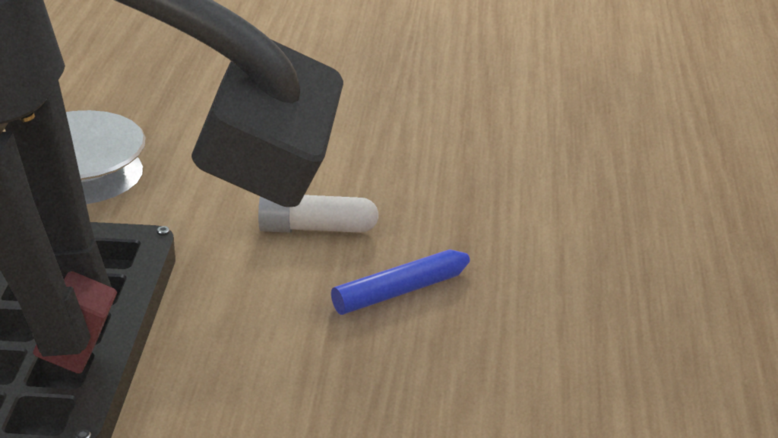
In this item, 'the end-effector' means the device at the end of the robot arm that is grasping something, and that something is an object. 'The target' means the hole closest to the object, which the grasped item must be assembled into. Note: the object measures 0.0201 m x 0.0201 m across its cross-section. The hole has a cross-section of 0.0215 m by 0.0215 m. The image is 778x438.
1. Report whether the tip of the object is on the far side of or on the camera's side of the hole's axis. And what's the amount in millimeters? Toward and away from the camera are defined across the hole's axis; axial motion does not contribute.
Far side, 2.8 mm

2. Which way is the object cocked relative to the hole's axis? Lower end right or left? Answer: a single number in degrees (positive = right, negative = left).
-23

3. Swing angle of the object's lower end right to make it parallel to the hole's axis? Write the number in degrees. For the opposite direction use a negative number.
+23

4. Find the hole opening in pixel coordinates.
[59, 368]

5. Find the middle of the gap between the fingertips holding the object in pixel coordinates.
[76, 320]

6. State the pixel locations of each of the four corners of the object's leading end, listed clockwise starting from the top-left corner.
[48, 330], [91, 347], [78, 374], [34, 355]

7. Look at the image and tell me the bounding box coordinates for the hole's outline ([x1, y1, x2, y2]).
[24, 350, 93, 387]

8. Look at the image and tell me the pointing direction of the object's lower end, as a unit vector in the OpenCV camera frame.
[-0.41, 0.79, 0.46]

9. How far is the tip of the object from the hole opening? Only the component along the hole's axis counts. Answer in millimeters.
5.7 mm

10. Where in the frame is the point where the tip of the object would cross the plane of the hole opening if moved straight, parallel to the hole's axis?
[64, 363]

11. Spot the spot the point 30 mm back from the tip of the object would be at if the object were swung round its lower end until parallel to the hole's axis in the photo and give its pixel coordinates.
[54, 288]
